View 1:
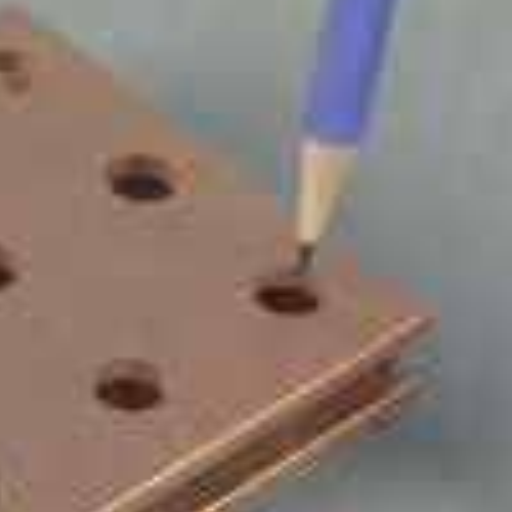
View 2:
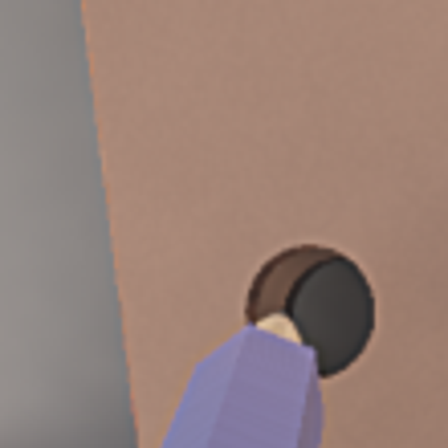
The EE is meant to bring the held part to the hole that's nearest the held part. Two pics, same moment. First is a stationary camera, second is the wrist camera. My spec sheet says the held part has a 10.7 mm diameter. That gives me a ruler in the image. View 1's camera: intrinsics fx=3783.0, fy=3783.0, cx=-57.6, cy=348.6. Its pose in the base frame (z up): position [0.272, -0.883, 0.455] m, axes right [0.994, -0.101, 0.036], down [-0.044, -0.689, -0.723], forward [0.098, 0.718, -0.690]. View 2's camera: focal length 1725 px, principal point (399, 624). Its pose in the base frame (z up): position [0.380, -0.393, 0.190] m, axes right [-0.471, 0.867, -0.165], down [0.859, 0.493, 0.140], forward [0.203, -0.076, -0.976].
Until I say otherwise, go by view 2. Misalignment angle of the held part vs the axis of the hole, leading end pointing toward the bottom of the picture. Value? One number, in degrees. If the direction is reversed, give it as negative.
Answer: -14.8
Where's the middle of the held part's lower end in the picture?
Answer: (281, 317)
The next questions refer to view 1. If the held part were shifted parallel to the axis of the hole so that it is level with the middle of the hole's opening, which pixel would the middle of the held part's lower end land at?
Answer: (297, 294)
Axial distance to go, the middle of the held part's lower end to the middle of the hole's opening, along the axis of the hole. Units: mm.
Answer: 5.0 mm
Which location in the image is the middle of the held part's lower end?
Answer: (300, 272)
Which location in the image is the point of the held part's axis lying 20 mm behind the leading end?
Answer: (325, 164)
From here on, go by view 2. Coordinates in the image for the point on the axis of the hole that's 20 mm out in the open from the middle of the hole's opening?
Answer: (258, 303)
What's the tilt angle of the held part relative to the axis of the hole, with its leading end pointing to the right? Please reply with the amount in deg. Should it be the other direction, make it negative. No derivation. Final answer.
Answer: -9.2
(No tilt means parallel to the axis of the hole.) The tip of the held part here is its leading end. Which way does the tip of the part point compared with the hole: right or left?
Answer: Left
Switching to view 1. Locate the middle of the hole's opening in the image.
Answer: (289, 290)
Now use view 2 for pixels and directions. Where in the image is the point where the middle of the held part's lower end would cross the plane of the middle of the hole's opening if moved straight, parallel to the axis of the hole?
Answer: (293, 318)
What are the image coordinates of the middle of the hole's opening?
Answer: (309, 312)
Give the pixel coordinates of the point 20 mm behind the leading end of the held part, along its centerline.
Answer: (265, 372)
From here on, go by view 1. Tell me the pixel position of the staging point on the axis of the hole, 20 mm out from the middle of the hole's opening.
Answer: (301, 200)
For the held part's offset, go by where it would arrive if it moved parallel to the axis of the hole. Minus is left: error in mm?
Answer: 1.5 mm
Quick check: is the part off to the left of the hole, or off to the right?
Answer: It's off to the right.
